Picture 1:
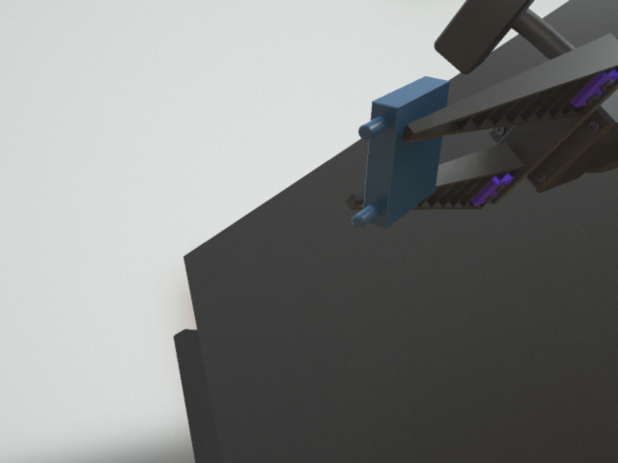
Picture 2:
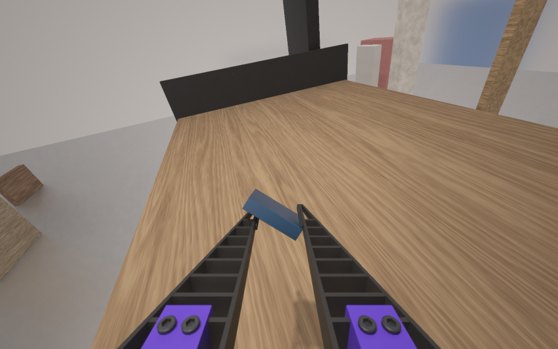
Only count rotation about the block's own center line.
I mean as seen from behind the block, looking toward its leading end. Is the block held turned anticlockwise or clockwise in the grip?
Clockwise
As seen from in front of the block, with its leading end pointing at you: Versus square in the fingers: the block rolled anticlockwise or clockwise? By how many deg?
32° anticlockwise
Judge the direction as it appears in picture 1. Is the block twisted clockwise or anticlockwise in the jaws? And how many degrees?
32° anticlockwise
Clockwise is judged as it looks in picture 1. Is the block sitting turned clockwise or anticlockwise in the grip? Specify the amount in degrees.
32° anticlockwise
